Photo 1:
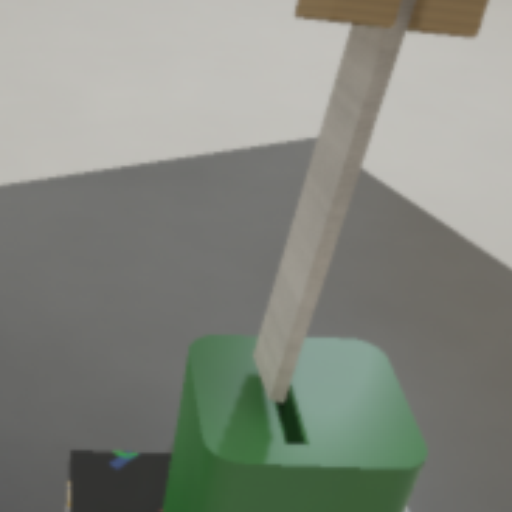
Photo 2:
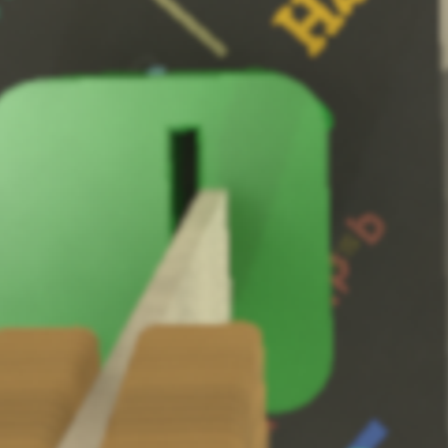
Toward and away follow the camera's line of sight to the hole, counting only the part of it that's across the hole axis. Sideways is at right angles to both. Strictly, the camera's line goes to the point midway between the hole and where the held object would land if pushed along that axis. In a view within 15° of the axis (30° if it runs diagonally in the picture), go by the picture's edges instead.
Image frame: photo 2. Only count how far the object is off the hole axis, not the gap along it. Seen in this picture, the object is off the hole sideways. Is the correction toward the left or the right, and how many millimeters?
Toward the left, 3.8 mm
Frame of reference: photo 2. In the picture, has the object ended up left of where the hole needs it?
No
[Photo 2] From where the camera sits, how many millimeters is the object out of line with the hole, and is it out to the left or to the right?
3.8 mm, to the right
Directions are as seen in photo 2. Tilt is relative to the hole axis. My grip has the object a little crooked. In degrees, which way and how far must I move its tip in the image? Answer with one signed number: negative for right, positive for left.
5.6°
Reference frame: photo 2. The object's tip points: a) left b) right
b
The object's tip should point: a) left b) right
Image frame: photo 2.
a
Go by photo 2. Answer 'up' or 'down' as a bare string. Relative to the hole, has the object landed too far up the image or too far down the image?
down
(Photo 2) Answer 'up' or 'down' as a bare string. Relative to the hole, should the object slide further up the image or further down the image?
up
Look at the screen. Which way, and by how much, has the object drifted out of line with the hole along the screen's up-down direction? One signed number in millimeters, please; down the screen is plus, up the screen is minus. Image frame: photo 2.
+7.2 mm
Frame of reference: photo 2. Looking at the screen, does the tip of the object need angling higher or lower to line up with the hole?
Lower
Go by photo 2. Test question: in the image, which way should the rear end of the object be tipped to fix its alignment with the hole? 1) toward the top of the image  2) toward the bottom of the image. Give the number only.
1
